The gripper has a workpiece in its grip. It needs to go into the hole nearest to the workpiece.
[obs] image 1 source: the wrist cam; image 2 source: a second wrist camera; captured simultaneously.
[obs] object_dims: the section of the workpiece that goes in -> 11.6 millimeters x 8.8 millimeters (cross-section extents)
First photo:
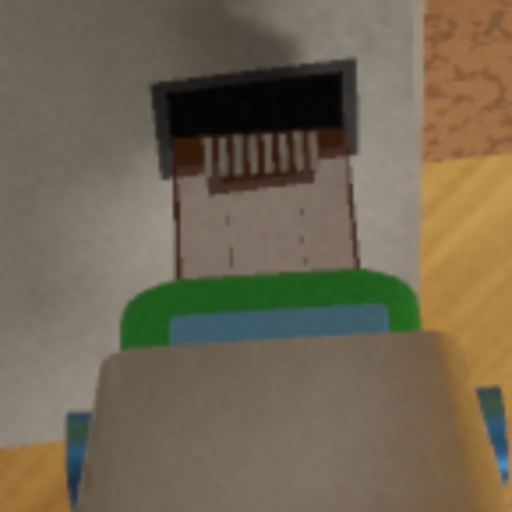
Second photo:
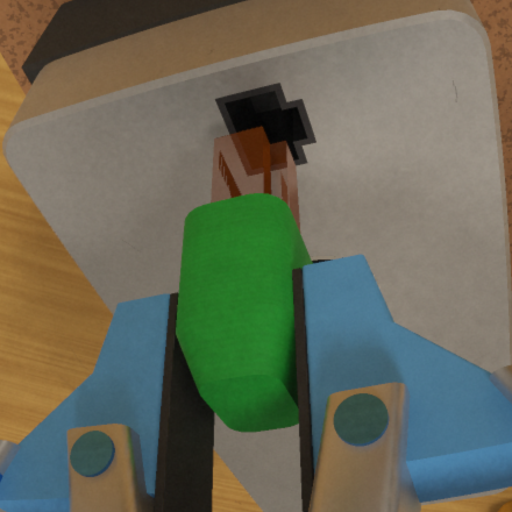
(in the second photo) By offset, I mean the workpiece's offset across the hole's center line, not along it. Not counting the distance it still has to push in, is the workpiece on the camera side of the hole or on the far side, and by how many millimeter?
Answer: On the far side, 0.9 mm.

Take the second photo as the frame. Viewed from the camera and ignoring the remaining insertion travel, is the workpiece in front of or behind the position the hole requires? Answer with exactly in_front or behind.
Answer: behind

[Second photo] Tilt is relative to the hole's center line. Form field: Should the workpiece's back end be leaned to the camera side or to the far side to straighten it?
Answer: The back end should be leaned 5° to the camera side.

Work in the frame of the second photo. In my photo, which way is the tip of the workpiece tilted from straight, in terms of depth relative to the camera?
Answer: Toward the camera

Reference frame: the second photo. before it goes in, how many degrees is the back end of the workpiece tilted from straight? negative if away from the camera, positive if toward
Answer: -5°

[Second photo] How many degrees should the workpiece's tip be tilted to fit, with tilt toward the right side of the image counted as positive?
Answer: 3°

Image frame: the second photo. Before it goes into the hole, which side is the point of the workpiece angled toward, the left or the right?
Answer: It's angled toward the left.

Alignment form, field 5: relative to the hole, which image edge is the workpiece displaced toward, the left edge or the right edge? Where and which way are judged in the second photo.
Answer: Left edge

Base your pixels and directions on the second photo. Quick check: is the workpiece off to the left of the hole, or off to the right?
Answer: It's off to the left.
